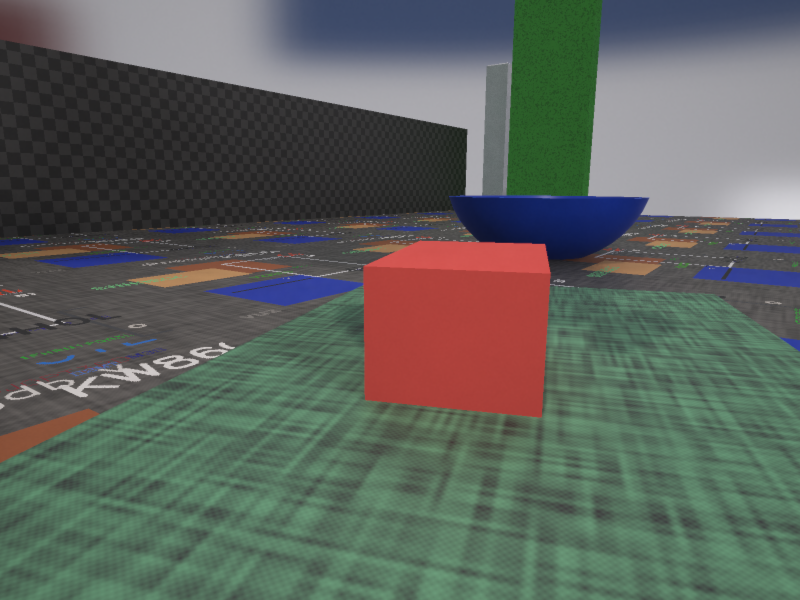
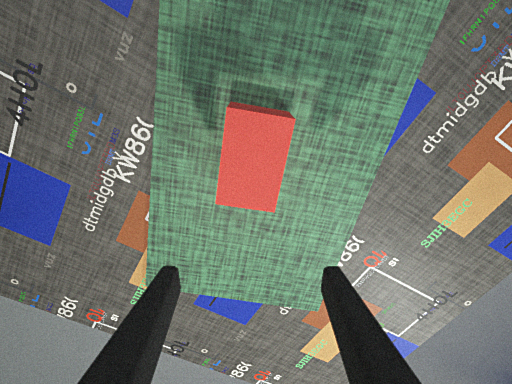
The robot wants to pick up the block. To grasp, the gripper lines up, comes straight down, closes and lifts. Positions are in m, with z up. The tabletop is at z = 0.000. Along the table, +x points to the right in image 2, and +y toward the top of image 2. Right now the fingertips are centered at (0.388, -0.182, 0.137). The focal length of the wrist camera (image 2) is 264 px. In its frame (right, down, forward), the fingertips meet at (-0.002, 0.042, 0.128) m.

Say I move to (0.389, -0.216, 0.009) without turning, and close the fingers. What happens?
The fingers miss it, and close on air.
